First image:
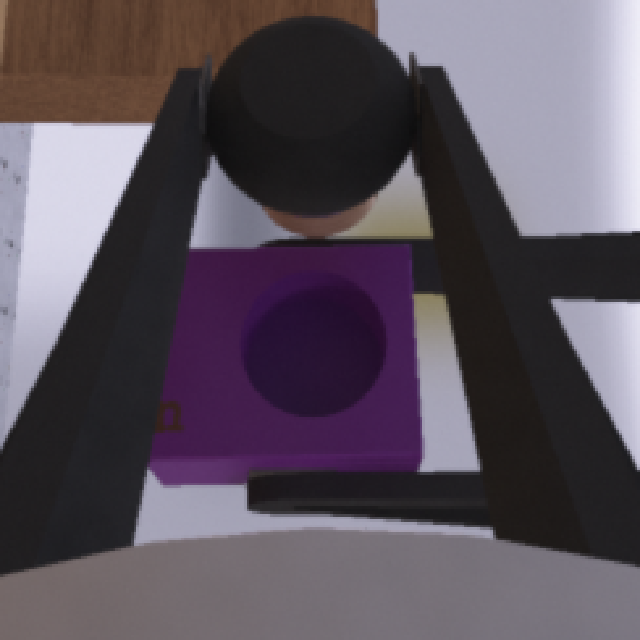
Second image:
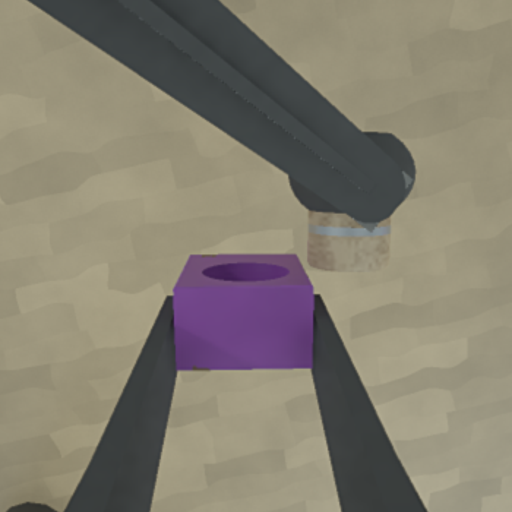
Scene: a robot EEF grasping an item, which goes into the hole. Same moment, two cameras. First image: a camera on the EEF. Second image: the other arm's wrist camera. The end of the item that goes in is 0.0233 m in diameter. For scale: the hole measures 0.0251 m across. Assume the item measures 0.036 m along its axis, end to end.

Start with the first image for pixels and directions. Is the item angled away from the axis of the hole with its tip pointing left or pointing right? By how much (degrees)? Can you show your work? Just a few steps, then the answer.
Tip at [317, 181]
30 mm back along its center line: [310, 99]
If it were straight, that would be at [315, 99]
The difference has a component of 5.3 px left
At about 6.19 px/mm, that's 5.3 / 6.19 = 0.9 mm
Its tail end leans asin(0.9 / 30) = 2° that way, so its tip points right
Answer: Right, 2°

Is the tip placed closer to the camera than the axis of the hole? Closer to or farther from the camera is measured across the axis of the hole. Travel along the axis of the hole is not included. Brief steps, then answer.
The first image: tip at [317, 181], hole at [313, 341]
The second image: tip at [347, 265], hole at [245, 271]
Let g be the gap along the axis, d the offset away from the first image's camera, and s the offset to the right in the first image
s ≈ 1.9 mm
In the first image it looks 28.3 mm out along the axis: 0.29 g + 0.96 d - 0.02 s = 28.3
In the second image it looks 1.6 mm out along the axis: 0.98 g + 0.01 d - 0.21 s = 1.6
Solving: g = 1.7 mm, d = 29.0 mm
Answer: No

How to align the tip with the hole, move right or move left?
Left
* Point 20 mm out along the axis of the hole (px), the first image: [311, 301]
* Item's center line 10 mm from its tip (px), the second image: [348, 230]
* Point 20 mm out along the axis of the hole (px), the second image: [245, 201]
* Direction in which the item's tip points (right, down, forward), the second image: [-0.01, 0.98, 0.21]
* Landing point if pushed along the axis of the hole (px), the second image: [347, 271]
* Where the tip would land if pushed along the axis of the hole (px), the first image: [318, 185]

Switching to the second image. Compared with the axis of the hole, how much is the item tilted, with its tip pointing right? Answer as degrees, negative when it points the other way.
0
